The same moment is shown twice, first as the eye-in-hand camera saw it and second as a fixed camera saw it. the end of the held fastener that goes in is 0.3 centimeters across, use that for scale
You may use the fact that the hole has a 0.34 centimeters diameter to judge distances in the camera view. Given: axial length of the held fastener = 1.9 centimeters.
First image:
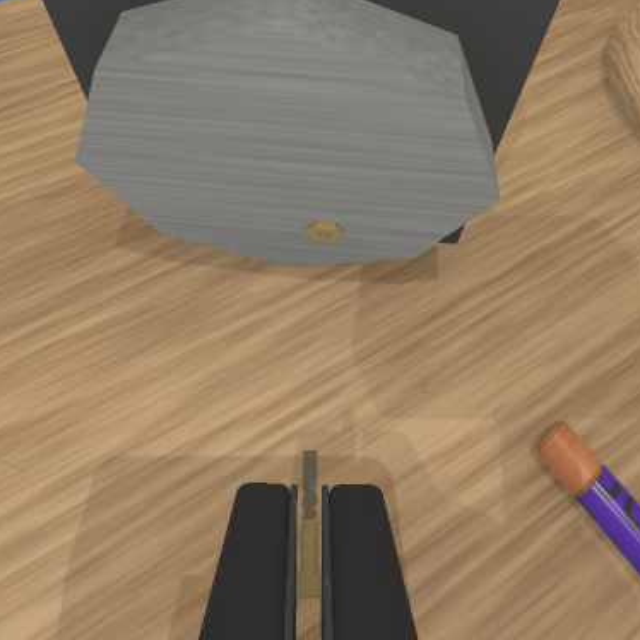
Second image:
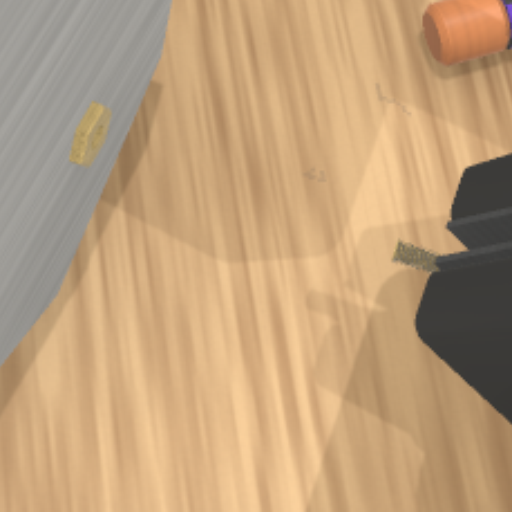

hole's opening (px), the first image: (324, 235)
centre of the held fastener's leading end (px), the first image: (310, 450)
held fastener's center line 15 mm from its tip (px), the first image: (309, 564)
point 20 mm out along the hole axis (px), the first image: (317, 328)
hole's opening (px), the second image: (97, 137)
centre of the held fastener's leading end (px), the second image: (395, 250)
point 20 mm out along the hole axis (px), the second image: (240, 194)
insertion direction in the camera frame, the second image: [-0.92, -0.31, 0.26]
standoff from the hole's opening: 40.6 mm
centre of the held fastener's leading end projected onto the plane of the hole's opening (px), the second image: (98, 131)
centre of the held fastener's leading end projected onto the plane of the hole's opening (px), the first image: (326, 233)

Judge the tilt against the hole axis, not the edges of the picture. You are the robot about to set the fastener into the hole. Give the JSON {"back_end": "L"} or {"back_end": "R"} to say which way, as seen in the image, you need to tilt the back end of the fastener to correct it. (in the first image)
{"back_end": "L"}

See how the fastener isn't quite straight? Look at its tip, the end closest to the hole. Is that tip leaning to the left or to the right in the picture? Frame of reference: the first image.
Left

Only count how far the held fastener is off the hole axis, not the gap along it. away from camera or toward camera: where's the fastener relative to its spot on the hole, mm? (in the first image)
toward camera, 0.8 mm

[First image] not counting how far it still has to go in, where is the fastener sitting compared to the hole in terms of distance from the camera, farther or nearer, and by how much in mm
nearer, 0.8 mm

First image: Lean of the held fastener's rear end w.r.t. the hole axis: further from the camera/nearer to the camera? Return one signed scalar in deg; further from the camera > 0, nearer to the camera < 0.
+1.8
